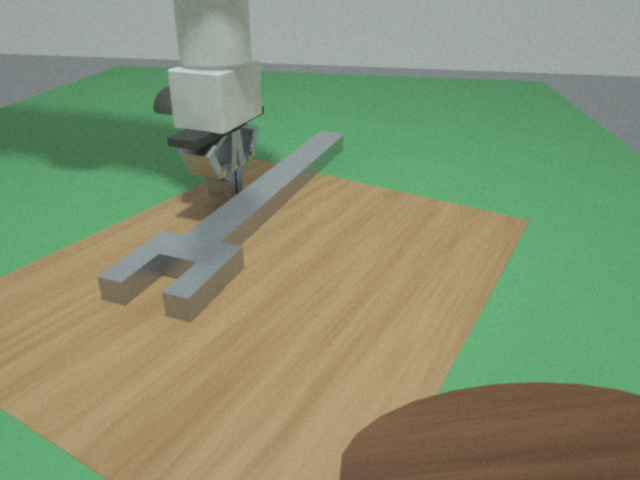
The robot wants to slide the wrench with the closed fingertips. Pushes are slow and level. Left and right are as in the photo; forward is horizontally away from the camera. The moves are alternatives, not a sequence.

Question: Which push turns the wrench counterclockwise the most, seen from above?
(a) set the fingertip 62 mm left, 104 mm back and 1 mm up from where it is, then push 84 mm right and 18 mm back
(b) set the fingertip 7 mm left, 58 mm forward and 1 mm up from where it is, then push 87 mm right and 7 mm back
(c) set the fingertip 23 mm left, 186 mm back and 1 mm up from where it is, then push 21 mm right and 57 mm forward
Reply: (a)
